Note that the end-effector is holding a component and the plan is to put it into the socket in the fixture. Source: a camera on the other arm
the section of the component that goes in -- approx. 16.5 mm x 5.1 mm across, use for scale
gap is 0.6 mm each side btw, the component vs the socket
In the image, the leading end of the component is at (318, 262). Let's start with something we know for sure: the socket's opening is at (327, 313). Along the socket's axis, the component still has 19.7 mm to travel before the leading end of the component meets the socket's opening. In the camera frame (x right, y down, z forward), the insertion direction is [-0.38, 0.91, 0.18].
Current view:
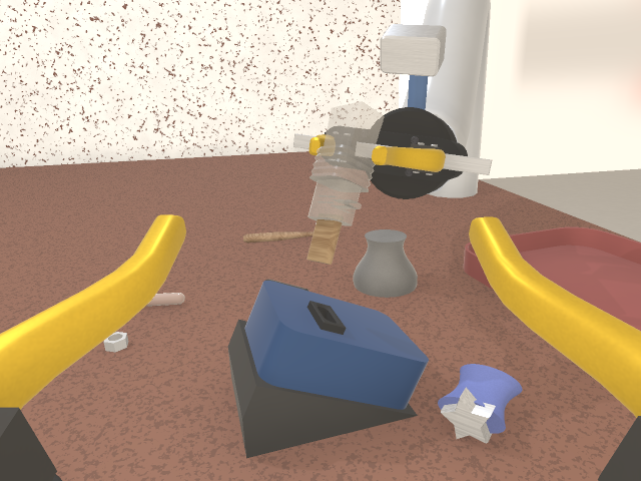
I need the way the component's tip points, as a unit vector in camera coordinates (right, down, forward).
[-0.25, 0.96, -0.10]
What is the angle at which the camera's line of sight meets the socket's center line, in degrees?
72
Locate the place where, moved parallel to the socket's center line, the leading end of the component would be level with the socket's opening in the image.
(303, 297)
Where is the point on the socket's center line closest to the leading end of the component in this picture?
(343, 276)
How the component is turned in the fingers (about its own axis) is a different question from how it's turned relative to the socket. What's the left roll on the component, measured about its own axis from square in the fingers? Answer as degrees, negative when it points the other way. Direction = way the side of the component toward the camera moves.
30
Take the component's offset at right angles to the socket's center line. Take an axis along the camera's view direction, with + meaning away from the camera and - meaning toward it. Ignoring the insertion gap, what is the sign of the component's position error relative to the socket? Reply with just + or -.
+
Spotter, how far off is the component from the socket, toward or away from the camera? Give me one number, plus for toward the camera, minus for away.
-7.3 mm
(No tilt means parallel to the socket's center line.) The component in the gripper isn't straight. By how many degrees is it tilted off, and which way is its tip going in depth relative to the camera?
15°, tip toward the camera
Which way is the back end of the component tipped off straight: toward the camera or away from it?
The back end is tipped away from the camera.
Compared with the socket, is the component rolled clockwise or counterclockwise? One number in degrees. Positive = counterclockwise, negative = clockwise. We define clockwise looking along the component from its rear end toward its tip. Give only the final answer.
17
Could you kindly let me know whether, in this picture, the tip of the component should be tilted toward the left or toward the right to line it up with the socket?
The tip should be tilted toward the left.
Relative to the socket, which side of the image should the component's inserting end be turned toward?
Left
